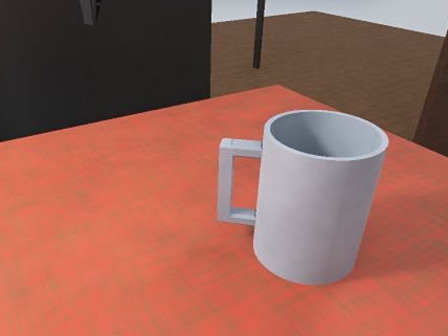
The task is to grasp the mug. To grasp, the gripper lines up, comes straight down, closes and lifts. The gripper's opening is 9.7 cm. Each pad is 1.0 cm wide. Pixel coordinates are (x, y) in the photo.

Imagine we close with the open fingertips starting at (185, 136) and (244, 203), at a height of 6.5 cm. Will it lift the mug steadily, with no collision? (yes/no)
no
